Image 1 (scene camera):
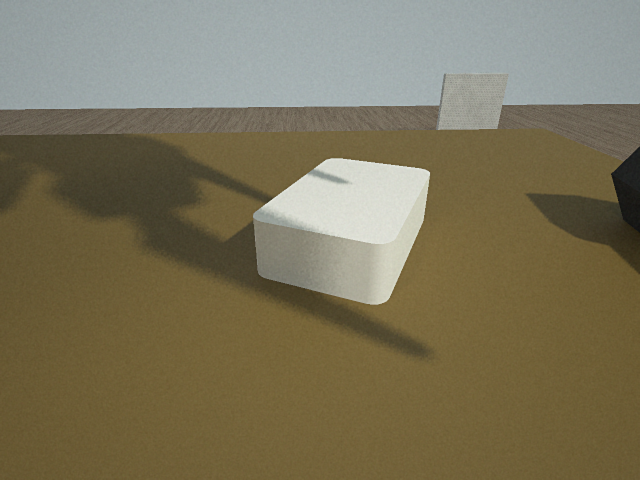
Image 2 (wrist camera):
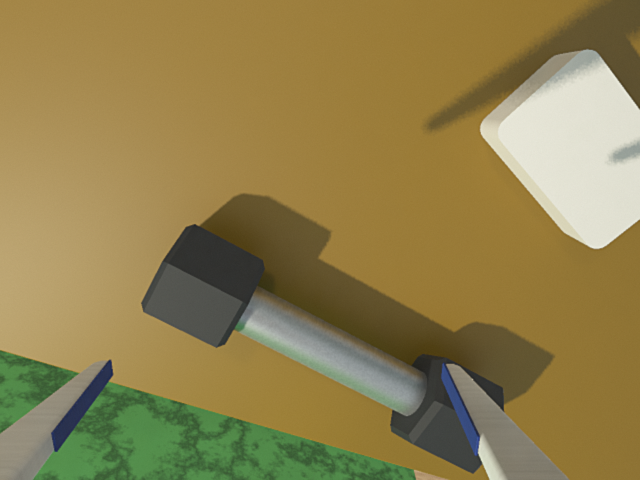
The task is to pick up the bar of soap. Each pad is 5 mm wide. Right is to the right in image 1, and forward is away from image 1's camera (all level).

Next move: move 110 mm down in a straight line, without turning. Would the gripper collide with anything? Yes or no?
Yes
